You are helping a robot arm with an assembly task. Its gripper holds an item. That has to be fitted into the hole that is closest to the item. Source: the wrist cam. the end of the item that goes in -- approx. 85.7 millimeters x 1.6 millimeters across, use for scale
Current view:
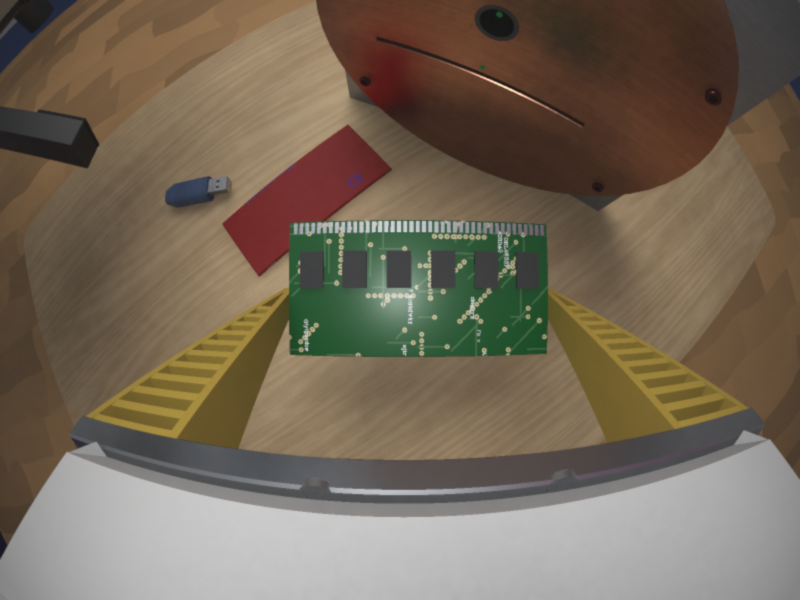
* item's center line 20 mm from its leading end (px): (420, 282)

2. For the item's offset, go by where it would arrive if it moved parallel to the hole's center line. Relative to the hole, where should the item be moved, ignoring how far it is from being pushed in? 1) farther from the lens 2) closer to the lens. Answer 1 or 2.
2

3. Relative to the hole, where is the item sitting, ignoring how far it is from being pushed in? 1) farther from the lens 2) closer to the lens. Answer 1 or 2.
1

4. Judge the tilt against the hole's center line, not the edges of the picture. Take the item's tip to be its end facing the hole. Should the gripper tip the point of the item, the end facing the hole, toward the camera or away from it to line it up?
Away from it

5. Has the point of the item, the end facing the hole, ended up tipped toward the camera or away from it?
Toward the camera
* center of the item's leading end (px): (420, 220)

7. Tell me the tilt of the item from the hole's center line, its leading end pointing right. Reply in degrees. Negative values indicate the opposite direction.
-26

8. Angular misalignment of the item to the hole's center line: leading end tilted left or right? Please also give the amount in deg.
26° left
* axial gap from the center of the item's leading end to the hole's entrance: 62.0 mm
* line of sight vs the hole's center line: 46°

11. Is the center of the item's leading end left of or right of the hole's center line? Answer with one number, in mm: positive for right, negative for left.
+4.4

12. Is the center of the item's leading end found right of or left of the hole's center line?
right
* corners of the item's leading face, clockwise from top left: (296, 222), (540, 223), (539, 224), (297, 223)
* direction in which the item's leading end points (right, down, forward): [0.00, -1.00, -0.01]
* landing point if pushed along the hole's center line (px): (484, 90)
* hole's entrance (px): (480, 74)
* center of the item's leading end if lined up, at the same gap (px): (410, 207)
